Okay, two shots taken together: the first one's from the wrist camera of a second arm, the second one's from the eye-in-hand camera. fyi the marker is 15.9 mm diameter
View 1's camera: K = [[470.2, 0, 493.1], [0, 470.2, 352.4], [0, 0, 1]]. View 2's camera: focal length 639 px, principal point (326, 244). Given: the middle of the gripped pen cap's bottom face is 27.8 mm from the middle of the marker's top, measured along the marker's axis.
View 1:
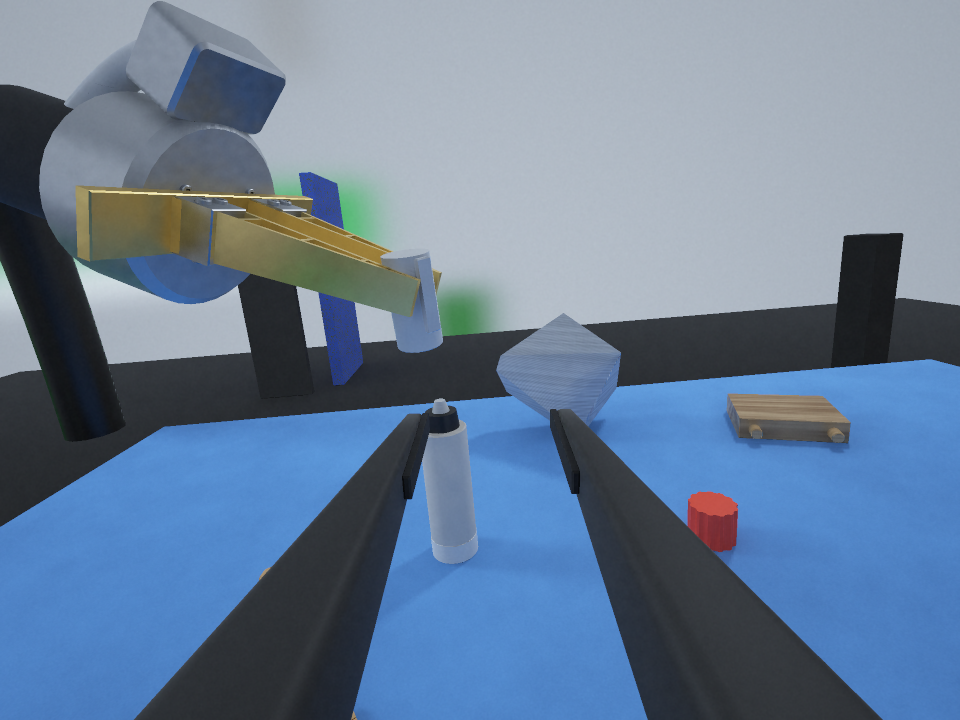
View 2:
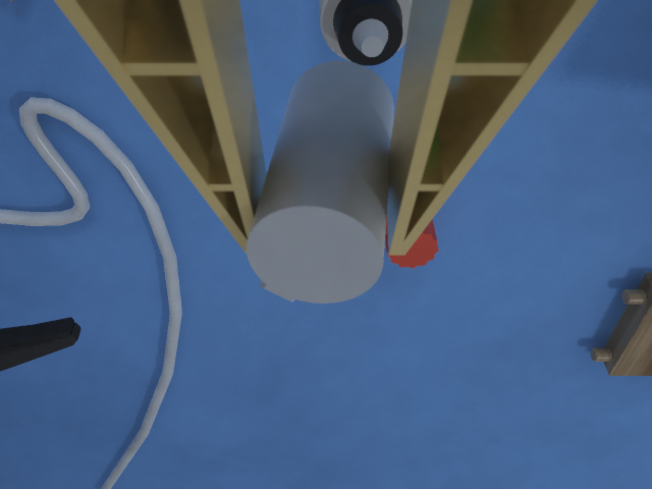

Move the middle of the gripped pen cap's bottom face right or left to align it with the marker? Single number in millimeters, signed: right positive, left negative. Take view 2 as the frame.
7.7
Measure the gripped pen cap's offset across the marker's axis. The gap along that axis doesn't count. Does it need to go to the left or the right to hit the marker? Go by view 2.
right
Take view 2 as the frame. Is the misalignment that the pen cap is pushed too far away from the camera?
No
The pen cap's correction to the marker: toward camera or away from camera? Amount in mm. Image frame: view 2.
Away from camera, 3.6 mm.
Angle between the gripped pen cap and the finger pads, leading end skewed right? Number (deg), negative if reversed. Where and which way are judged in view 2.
7
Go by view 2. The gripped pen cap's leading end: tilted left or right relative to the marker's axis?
Right
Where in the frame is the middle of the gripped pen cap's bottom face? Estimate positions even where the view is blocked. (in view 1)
(420, 344)
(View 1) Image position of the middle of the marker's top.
(439, 400)
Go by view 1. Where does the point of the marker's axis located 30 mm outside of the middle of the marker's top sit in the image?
(432, 335)
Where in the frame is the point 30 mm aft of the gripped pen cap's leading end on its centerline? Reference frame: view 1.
(408, 273)
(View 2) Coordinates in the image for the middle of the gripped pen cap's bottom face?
(341, 108)
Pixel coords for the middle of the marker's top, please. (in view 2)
(372, 47)
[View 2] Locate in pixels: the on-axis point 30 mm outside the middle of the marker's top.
(386, 124)
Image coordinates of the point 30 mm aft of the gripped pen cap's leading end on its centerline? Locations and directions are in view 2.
(321, 219)
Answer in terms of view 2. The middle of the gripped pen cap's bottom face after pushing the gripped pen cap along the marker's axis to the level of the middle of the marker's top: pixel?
(334, 37)
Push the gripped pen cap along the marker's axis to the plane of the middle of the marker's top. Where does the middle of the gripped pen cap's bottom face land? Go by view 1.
(427, 406)
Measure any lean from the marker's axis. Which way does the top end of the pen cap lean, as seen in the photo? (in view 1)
Left
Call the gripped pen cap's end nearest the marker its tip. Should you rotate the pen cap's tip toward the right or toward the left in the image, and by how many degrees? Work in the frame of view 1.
Toward the left, 3°
